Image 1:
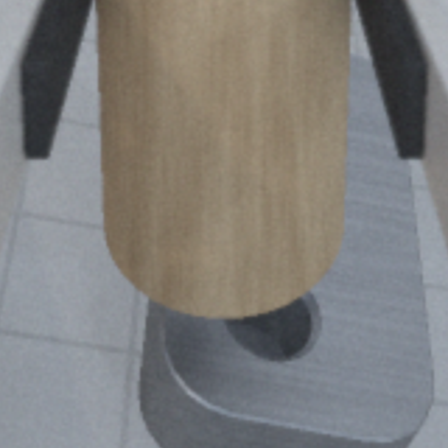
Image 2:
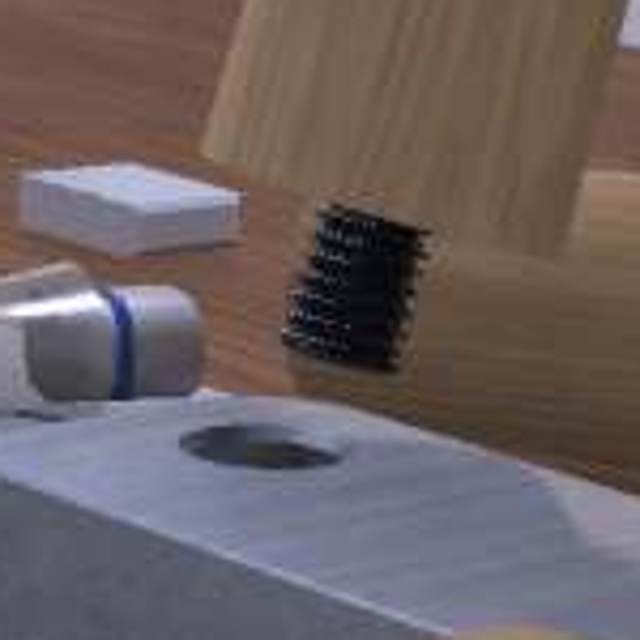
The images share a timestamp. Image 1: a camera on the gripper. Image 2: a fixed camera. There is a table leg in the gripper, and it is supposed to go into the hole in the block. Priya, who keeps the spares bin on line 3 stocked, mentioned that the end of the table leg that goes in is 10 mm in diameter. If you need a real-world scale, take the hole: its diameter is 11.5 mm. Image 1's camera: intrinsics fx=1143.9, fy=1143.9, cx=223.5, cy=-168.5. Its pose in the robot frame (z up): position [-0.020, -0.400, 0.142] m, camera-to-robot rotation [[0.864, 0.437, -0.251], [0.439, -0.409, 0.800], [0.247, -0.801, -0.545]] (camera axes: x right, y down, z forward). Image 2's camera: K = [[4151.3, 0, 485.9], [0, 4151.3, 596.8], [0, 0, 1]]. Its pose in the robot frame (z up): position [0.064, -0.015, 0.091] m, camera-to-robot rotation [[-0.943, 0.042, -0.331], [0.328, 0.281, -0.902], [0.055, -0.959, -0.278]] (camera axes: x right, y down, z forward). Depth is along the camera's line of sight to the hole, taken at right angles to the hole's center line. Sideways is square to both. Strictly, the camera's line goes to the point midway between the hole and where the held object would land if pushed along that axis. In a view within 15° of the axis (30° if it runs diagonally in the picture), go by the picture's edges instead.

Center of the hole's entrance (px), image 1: (271, 312)
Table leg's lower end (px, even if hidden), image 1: (223, 282)
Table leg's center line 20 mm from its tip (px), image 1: (223, 166)
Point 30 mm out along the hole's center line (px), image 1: (342, 161)
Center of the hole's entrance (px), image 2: (267, 446)
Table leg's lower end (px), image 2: (337, 358)
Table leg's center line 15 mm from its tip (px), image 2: (391, 168)
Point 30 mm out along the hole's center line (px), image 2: (283, 49)
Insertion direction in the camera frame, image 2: [-0.06, 0.96, 0.28]
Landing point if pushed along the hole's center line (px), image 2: (333, 430)
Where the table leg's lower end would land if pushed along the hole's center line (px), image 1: (212, 308)
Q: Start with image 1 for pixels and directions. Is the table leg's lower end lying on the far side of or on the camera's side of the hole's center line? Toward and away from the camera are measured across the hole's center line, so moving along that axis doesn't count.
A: Camera's side
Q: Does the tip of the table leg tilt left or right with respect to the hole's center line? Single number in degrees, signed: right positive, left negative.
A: 15
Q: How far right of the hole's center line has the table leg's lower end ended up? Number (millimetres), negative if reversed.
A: -7
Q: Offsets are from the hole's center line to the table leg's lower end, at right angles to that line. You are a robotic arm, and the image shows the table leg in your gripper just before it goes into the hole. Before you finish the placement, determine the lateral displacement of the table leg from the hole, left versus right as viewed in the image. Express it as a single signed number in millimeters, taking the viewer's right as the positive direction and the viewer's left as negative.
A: -7 mm
